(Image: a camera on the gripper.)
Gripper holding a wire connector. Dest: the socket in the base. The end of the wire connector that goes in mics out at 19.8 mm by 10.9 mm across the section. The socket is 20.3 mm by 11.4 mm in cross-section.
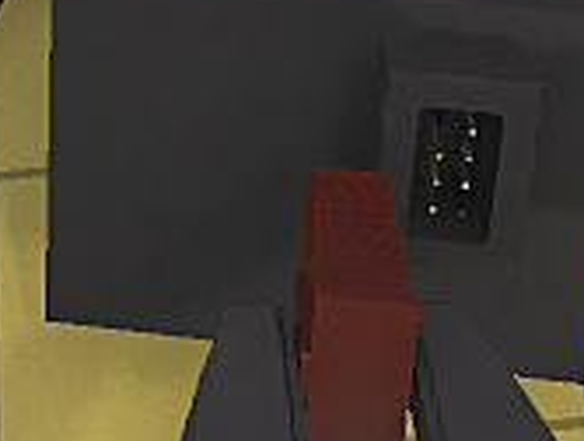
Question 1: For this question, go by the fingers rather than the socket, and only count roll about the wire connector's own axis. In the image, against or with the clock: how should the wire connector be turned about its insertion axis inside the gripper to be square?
against the clock
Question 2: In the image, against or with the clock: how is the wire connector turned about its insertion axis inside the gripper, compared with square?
with the clock
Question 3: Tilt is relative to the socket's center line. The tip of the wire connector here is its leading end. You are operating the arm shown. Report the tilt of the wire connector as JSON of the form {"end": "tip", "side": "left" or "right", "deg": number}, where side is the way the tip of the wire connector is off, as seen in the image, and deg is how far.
{"end": "tip", "side": "left", "deg": 2}
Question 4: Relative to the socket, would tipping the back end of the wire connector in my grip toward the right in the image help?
No
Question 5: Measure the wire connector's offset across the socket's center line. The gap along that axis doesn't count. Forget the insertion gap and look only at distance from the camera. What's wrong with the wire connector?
Too far from the camera.
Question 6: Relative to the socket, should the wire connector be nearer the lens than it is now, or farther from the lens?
Nearer
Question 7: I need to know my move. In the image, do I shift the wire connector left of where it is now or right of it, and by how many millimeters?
Right of it, 16.0 mm
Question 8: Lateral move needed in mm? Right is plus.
16.0 mm
